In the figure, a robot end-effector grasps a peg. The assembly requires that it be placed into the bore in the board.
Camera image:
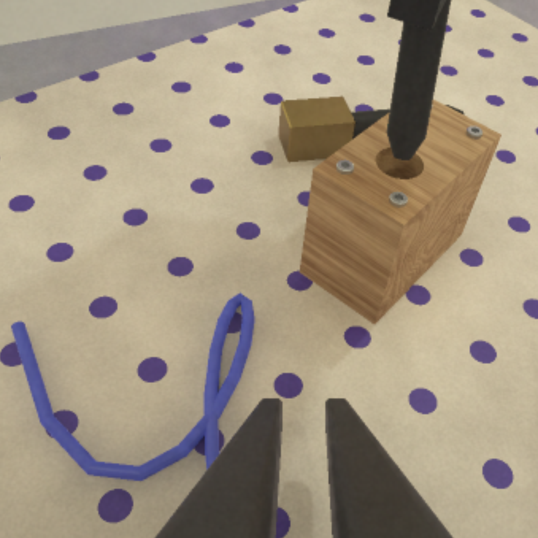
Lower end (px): (402, 157)
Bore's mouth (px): (399, 162)
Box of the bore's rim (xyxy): [375, 147, 423, 179]
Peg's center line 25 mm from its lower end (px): (420, 50)
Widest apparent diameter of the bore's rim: 49 px
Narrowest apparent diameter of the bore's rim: 31 px
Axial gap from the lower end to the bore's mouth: 4 mm
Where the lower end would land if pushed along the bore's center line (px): (399, 168)
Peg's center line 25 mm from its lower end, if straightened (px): (426, 66)
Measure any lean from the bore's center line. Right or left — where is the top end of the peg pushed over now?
It is pushed over to the left.
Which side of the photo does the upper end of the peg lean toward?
The left.
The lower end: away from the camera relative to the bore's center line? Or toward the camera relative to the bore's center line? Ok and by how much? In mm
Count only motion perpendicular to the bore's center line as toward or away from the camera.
Toward, 2 mm
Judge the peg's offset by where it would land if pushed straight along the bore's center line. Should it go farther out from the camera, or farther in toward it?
Farther out from the camera, 2 mm.
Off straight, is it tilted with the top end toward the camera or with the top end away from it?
Top away
